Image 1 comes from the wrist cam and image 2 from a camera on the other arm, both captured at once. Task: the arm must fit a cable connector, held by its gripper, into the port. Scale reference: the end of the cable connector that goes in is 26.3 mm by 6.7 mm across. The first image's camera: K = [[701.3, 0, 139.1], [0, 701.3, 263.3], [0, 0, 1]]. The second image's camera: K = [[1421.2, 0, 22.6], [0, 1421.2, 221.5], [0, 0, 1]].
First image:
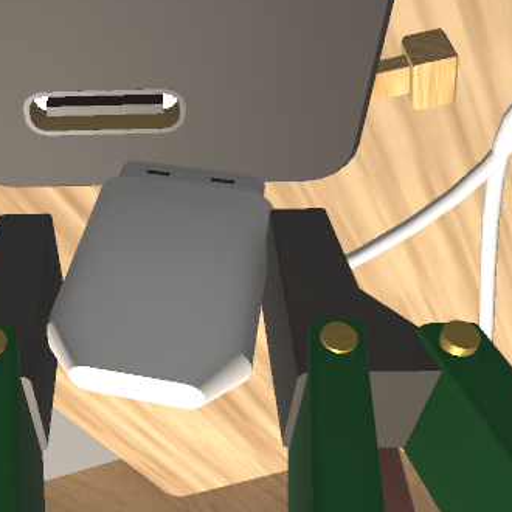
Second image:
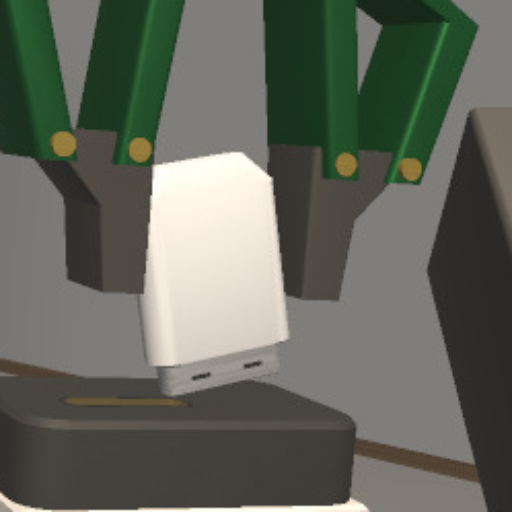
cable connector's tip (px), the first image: [192, 180]
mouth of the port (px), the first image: [104, 112]
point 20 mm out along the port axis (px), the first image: [99, 186]
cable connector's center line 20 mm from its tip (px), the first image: [171, 259]
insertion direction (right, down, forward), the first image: [0.01, -0.73, 0.68]
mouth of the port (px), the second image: [126, 402]
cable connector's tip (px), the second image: [221, 381]
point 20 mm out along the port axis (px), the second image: [134, 305]
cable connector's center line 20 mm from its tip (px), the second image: [210, 284]
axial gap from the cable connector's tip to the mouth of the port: 6.6 mm
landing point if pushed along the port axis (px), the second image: [218, 413]
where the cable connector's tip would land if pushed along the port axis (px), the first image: [191, 157]

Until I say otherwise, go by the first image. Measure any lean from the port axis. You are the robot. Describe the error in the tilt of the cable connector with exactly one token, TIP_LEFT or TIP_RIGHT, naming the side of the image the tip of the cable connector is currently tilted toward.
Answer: TIP_RIGHT

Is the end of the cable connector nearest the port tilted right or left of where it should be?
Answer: right

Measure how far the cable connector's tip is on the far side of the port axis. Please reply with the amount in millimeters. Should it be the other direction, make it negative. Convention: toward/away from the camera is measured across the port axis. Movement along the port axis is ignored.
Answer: 10.2

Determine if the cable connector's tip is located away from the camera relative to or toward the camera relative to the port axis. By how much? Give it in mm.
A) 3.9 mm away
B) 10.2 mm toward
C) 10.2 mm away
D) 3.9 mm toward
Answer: C

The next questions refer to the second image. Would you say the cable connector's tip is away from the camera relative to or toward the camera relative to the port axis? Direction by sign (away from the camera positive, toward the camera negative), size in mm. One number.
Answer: -2.6

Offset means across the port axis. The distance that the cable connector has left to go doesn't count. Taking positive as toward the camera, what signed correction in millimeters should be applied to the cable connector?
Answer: -2.6 mm

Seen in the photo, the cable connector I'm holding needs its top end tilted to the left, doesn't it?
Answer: No

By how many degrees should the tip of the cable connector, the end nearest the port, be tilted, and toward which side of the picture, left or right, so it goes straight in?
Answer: 11° to the left
